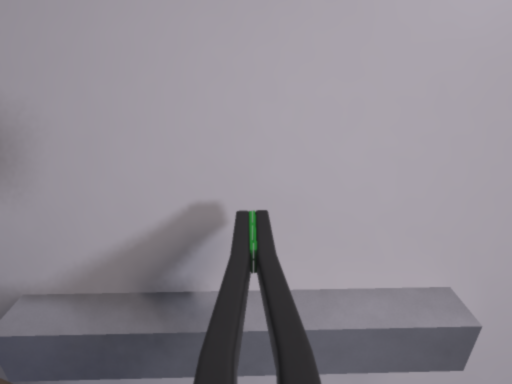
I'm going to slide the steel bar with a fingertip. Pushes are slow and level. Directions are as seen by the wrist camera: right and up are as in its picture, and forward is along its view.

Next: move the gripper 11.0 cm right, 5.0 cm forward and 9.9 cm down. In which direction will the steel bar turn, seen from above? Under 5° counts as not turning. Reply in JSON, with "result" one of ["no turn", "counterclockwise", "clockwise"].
{"result": "clockwise"}

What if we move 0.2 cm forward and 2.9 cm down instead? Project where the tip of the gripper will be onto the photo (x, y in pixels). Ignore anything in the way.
(252, 282)

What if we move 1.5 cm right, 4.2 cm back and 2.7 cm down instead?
(296, 316)

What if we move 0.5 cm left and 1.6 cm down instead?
(241, 257)
